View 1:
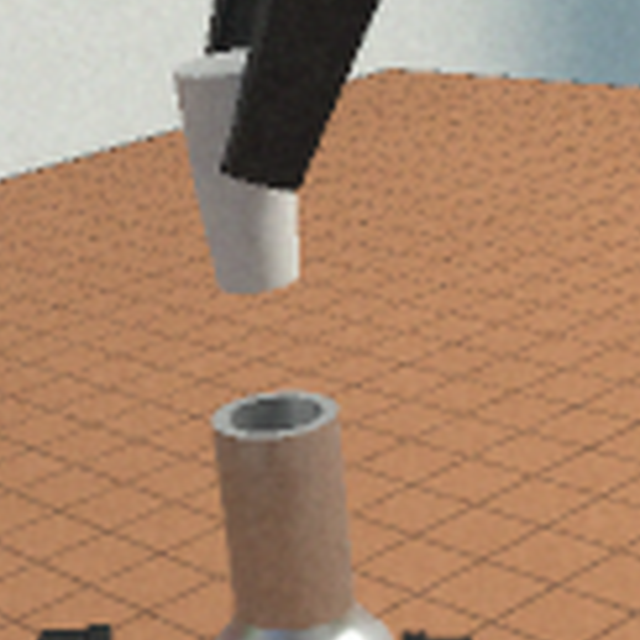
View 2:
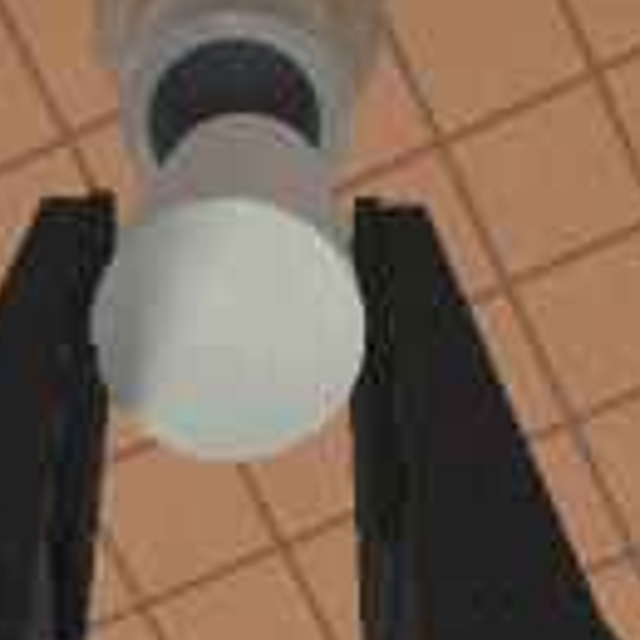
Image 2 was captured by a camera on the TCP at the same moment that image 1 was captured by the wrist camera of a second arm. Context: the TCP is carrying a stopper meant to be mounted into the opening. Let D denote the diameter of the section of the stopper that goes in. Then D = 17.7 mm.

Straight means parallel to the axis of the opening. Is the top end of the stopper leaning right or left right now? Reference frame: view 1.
Left
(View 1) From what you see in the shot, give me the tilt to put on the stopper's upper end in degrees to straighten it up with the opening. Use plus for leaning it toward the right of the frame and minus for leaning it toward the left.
2°
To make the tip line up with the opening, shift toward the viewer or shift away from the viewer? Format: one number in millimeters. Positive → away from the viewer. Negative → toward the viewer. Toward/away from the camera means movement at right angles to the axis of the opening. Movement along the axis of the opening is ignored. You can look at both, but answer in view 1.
-1.0
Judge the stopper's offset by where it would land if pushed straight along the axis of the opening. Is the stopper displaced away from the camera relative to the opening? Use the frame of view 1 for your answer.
Yes
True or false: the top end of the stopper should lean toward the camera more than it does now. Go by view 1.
False
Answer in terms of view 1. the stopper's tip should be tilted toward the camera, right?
yes
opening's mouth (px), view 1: (274, 414)
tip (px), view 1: (258, 278)
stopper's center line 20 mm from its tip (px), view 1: (242, 169)
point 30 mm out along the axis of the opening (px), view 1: (257, 257)
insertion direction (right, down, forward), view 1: [0.11, 0.89, 0.44]
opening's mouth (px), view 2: (234, 123)
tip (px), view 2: (243, 195)
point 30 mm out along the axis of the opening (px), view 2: (231, 208)
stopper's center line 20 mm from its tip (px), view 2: (236, 256)
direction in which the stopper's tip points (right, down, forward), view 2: [0.05, -0.22, 0.97]
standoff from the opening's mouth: 25.8 mm
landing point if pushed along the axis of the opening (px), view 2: (244, 123)
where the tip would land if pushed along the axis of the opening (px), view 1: (273, 412)
